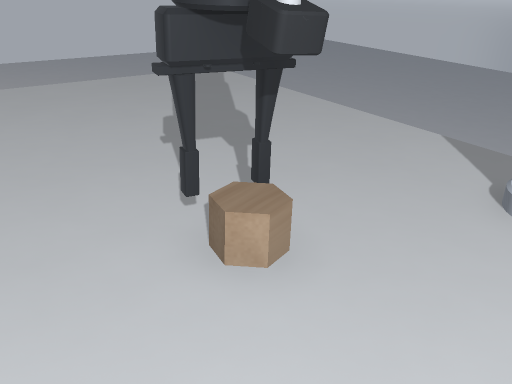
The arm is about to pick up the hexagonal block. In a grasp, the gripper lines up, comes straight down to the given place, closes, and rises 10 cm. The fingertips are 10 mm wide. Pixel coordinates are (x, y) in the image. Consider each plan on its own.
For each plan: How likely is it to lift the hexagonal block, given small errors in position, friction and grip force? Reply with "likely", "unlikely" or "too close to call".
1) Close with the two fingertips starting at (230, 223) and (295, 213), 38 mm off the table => unlikely
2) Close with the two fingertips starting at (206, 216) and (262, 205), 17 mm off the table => unlikely
